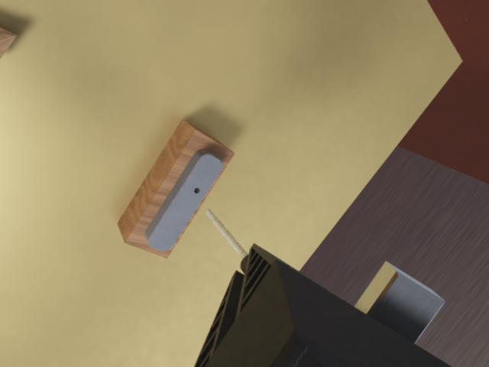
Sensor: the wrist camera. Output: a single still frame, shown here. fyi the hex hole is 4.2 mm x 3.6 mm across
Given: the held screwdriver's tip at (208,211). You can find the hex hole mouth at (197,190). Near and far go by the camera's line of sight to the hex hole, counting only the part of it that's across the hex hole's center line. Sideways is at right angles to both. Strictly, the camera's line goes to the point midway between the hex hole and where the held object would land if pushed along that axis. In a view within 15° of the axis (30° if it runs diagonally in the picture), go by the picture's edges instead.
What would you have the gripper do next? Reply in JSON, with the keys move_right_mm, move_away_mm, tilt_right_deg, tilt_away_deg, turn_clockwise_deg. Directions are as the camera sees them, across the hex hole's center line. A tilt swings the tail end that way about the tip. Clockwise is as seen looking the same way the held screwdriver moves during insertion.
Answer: {"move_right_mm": 2.8, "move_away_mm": 7.2, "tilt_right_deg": 0, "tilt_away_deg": 0, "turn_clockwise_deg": 1}
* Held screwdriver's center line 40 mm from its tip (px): (237,247)
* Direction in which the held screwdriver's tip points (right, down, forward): [-0.43, -0.38, 0.82]
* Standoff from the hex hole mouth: 36.9 mm
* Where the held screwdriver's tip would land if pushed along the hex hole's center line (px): (187,186)
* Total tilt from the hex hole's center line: 0°
